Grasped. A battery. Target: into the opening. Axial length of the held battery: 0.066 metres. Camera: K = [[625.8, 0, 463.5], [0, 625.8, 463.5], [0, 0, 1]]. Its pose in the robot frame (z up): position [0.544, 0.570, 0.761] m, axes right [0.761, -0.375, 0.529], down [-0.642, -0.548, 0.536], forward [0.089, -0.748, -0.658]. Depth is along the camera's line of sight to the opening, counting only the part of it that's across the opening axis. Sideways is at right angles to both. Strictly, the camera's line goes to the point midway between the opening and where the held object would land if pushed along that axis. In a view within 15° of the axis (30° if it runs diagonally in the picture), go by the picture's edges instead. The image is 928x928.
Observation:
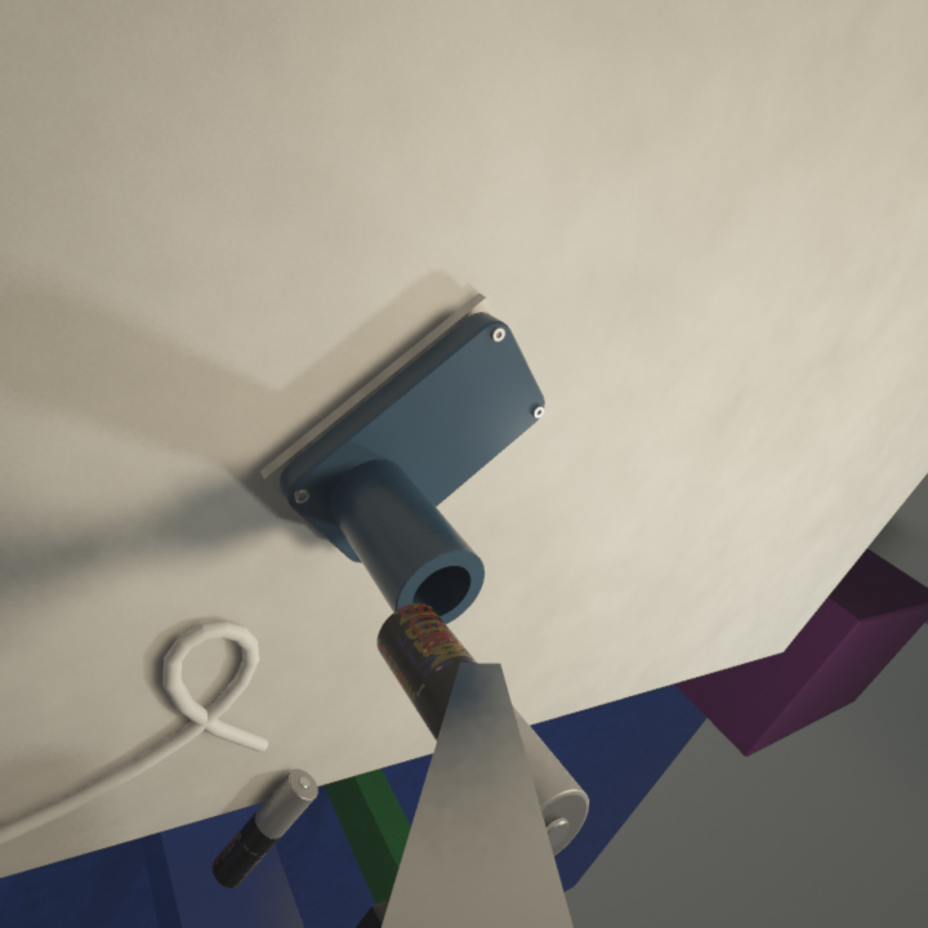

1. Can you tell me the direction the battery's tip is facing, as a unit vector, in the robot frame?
[-0.07, -0.20, -0.98]

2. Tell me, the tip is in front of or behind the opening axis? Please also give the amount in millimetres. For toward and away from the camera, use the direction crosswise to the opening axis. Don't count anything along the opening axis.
In front, 7.4 mm

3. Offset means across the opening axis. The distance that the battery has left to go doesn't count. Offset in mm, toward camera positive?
7.4 mm

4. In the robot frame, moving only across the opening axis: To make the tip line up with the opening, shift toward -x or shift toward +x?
+x

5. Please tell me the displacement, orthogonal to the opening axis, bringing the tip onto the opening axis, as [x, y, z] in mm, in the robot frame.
[13.0, -9.2, 0.8]

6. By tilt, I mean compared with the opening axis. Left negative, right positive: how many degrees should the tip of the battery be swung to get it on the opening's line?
3.0°

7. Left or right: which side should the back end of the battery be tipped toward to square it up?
Left

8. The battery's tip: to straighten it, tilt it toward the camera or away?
Toward, by 7.3°.

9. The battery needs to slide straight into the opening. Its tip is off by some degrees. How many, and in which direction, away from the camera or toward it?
7.3 degrees, away from the camera.
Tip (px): [407, 631]
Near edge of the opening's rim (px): [430, 574]
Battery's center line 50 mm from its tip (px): [509, 770]
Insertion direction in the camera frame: [-0.50, -0.49, 0.72]
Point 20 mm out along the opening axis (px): [477, 639]
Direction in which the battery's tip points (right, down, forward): [-0.49, -0.37, 0.79]
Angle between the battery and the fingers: 31.7 deg
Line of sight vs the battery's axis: 45.2 deg
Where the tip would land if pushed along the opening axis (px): [392, 608]
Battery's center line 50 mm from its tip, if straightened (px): [508, 790]
